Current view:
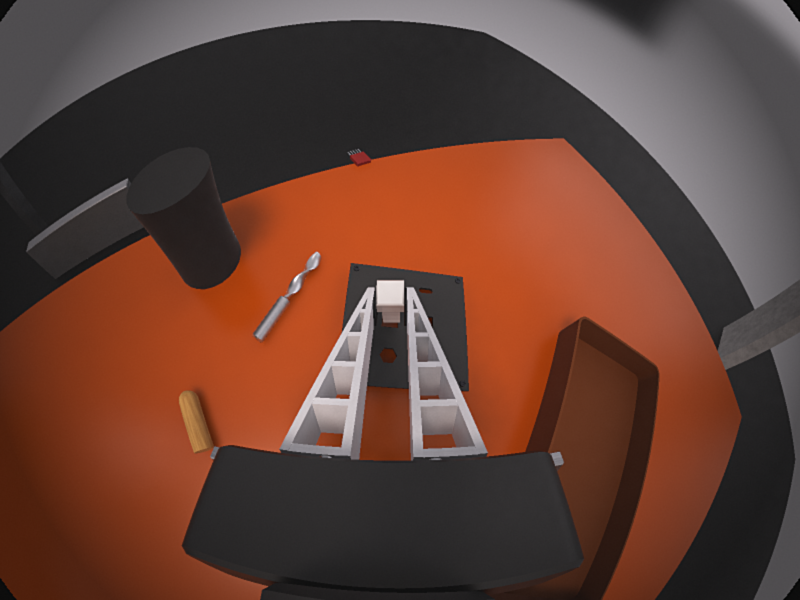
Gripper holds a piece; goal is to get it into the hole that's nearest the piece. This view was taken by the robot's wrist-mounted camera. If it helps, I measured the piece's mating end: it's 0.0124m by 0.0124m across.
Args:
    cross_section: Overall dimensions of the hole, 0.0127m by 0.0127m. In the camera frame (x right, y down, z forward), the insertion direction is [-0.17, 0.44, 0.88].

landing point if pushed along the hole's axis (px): x=390, y=319
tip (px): x=391, y=315
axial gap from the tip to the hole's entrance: 8 mm
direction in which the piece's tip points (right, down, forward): [0.00, 0.40, 0.92]
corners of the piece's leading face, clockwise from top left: x=383, y=307, x=400, y=307, x=400, y=322, x=383, y=322
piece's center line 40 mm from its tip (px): x=390, y=292
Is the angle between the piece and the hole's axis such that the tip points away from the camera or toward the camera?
away
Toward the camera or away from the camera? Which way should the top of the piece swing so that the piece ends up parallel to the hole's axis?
away
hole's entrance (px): x=390, y=319
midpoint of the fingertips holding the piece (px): x=390, y=298
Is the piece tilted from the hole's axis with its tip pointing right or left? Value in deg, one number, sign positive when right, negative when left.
8
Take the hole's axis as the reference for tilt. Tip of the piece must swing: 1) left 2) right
1
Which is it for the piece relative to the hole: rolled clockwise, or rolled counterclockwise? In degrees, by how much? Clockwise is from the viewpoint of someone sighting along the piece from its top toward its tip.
counterclockwise, 2°
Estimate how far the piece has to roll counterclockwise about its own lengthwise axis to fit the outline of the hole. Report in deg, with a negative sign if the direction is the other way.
-2
